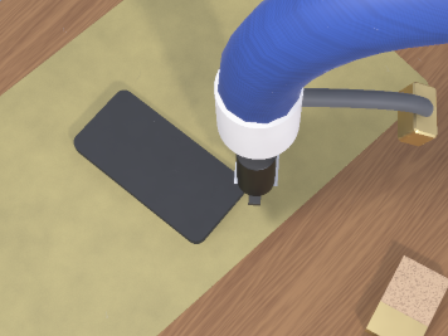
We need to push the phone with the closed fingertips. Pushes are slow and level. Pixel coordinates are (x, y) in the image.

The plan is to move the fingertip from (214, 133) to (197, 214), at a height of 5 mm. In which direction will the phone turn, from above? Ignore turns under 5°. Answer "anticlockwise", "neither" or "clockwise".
clockwise
